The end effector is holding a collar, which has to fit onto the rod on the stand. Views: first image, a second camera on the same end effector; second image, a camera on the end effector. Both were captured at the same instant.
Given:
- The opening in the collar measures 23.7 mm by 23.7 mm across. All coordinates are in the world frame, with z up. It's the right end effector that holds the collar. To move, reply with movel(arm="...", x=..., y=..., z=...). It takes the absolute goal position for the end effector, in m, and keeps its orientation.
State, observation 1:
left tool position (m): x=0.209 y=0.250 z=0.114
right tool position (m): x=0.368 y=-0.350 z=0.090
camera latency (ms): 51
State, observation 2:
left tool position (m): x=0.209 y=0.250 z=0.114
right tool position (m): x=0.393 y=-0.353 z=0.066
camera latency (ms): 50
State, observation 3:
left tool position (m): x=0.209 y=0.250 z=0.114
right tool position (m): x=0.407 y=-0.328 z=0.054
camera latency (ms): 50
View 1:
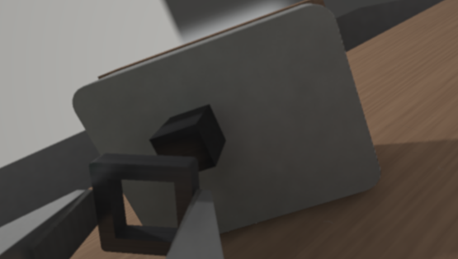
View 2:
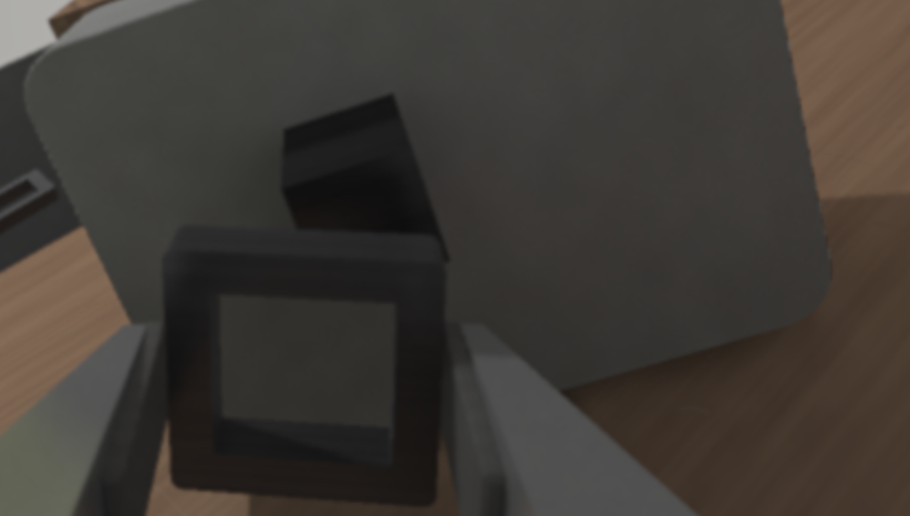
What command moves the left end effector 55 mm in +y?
movel(arm="left", x=0.209, y=0.305, z=0.114)
